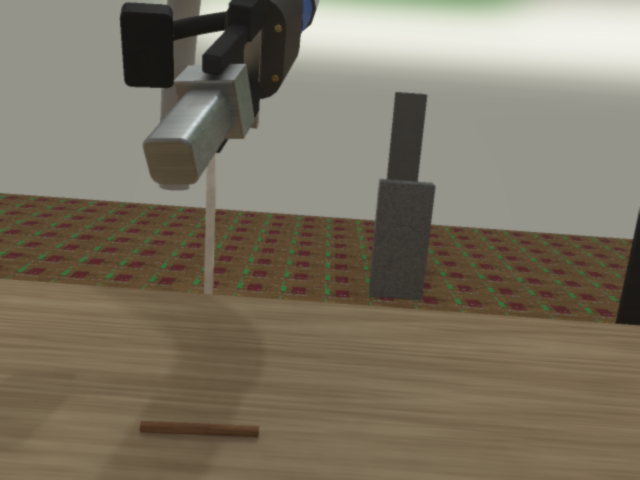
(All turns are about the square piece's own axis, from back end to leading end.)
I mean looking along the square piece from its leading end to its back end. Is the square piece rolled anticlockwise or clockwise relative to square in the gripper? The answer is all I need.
Anticlockwise

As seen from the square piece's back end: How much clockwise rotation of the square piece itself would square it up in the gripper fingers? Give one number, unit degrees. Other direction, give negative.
-11

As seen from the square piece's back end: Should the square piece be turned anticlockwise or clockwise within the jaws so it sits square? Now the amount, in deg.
11° anticlockwise
